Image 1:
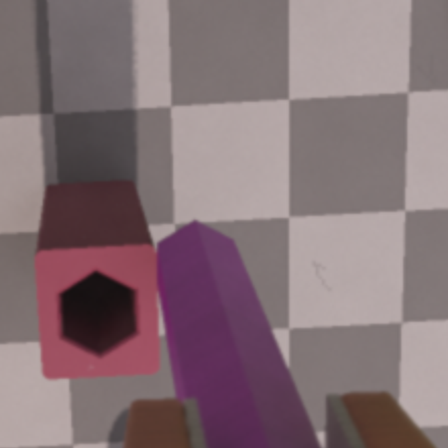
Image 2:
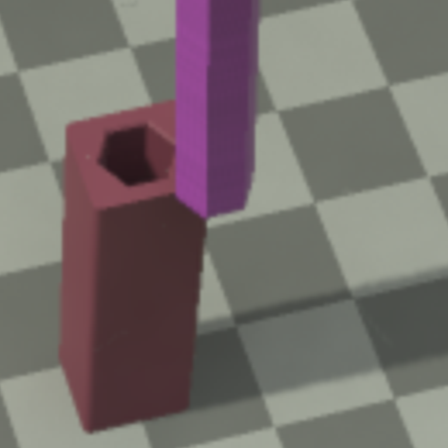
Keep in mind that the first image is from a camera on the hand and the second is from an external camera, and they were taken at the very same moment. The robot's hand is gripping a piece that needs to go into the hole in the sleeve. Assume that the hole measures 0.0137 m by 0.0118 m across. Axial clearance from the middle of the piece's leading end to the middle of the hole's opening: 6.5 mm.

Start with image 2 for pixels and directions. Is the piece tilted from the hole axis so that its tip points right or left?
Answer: Right
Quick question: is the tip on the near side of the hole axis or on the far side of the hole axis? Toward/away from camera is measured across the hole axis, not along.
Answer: Near side
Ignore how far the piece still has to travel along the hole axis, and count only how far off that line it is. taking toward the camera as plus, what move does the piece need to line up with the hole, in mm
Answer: -10.8 mm
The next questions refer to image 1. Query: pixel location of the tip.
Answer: (195, 262)
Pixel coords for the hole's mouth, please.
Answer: (98, 313)
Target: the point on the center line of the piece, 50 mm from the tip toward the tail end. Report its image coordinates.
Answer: (227, 374)
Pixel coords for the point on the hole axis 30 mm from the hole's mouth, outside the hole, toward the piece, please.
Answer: (102, 366)
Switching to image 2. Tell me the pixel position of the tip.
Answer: (215, 187)
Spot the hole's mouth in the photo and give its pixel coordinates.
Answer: (138, 153)
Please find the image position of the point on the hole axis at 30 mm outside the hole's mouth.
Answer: (145, 37)
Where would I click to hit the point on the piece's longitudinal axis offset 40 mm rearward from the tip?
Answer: (217, 27)
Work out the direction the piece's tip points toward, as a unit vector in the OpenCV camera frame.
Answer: [0.07, 0.50, 0.87]
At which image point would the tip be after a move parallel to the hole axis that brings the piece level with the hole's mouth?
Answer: (212, 211)
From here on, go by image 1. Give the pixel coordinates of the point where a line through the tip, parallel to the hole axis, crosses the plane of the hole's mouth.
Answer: (191, 254)
